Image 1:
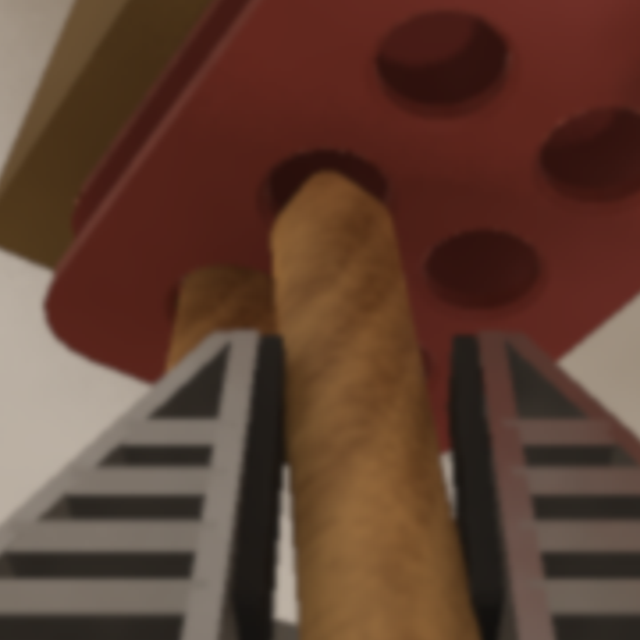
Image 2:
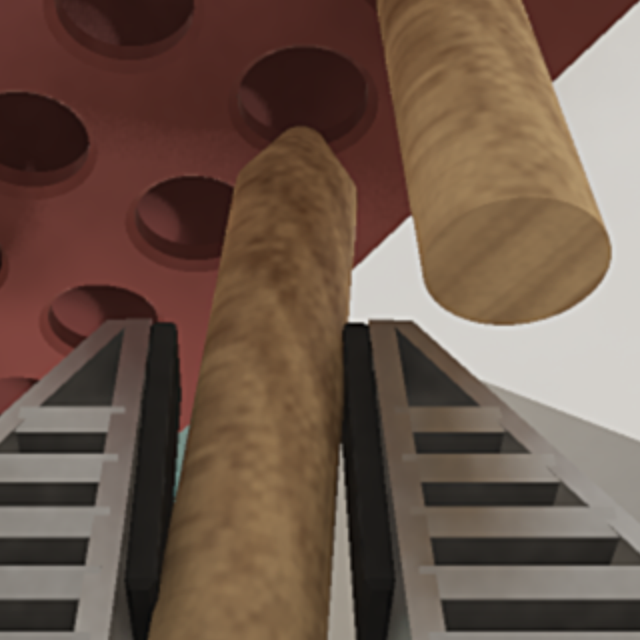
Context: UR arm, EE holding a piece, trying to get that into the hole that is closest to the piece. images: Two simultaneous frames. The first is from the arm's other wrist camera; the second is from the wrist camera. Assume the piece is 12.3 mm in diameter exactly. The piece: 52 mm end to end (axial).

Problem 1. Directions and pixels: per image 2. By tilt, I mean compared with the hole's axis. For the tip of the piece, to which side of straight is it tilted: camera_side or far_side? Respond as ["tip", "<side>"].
["tip", "camera_side"]

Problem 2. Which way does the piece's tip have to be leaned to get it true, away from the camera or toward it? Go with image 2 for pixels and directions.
Away

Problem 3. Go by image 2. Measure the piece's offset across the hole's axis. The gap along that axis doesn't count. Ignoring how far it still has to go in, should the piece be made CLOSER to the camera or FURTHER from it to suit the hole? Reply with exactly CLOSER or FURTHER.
CLOSER

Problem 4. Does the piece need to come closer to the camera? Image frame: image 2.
Yes.

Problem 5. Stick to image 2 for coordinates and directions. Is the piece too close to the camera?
No.

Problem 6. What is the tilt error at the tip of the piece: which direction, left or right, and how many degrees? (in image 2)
Right, 7°

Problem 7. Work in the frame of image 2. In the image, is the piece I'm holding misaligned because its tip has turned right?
Yes

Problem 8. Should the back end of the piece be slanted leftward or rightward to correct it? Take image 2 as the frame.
It should be slanted rightward.
